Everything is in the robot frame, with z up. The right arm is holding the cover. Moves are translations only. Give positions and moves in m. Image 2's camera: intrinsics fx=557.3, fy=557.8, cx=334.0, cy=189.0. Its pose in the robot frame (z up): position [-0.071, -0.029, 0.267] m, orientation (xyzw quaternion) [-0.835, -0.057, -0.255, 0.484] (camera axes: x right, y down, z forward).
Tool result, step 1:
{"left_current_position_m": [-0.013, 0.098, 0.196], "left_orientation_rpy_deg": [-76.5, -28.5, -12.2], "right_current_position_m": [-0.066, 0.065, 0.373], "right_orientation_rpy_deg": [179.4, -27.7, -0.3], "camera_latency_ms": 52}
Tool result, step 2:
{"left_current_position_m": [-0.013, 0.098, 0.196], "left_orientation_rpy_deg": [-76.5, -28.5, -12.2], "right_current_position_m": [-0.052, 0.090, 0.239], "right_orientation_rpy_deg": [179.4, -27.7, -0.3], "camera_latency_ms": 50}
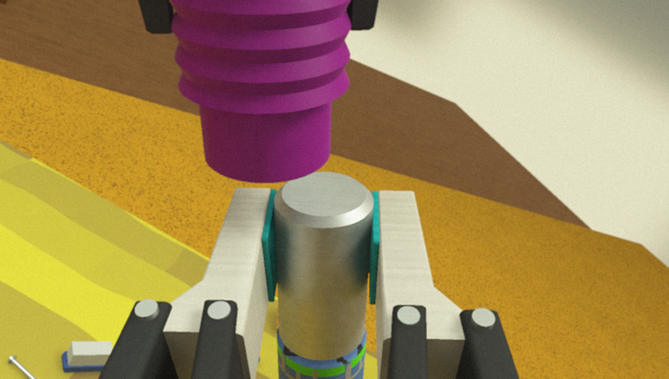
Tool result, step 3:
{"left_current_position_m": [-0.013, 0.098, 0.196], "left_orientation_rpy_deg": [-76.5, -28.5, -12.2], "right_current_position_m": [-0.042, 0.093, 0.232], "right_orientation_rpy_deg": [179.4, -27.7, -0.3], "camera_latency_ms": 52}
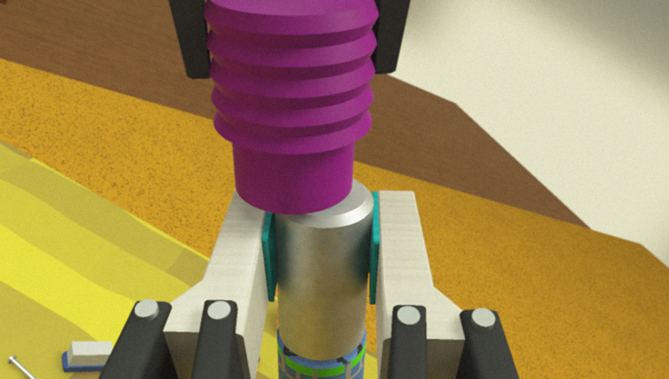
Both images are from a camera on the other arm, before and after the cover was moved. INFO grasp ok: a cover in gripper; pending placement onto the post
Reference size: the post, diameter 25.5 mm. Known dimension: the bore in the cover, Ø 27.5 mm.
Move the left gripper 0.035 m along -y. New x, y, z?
[-0.013, 0.063, 0.196]
